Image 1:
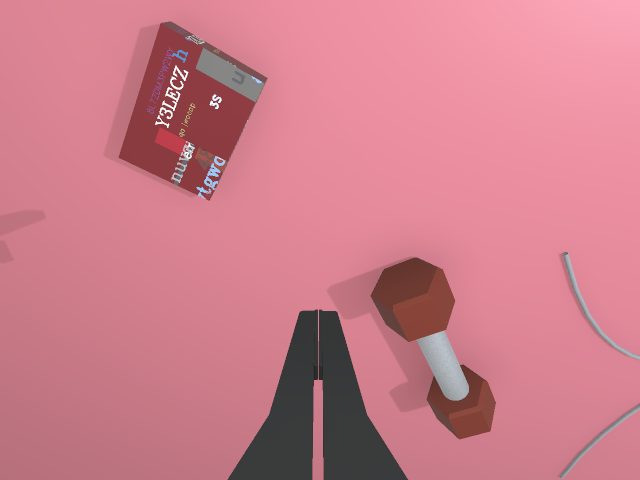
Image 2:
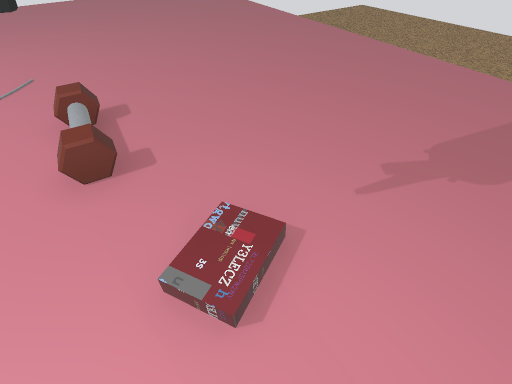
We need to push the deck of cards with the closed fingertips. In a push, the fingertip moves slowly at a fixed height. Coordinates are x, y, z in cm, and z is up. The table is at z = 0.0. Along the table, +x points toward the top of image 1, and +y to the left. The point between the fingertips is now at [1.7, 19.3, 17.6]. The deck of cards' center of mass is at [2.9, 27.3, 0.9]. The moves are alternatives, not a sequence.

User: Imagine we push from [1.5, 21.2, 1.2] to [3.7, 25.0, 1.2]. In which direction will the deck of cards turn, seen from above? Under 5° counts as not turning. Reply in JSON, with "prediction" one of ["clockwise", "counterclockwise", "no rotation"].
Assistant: {"prediction": "counterclockwise"}

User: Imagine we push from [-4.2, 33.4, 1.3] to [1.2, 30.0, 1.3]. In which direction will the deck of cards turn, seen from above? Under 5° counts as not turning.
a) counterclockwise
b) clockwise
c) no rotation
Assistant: b

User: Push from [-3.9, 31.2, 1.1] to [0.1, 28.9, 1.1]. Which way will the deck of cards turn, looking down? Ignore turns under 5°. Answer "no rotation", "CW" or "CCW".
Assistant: no rotation

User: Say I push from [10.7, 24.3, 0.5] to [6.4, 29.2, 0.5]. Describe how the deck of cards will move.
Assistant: It slides, and turns counterclockwise by about 25° (seen from above).

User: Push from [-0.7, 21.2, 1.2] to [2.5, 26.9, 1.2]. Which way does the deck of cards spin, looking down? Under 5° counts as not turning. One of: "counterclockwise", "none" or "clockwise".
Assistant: none

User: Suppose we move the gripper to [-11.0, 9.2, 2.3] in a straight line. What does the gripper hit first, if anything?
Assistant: The dumbbell
